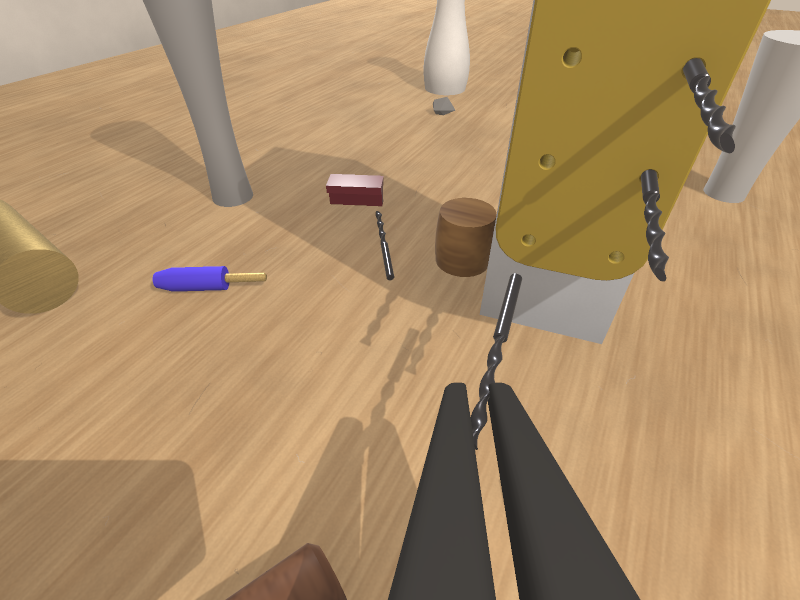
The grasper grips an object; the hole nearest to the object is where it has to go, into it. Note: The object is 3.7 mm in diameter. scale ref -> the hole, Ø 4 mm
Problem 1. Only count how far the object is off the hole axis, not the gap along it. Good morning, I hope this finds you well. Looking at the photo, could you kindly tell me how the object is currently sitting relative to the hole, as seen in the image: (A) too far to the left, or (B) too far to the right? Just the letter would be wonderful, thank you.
A
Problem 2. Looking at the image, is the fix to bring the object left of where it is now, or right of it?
The fix is to bring it right.
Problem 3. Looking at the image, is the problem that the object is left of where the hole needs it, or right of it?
It's left of it.
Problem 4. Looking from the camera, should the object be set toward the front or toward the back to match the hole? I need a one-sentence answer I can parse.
It should be set toward the front.
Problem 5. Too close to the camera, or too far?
Too far.
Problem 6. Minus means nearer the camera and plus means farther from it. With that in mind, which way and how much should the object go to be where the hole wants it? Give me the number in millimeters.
-3.9 mm
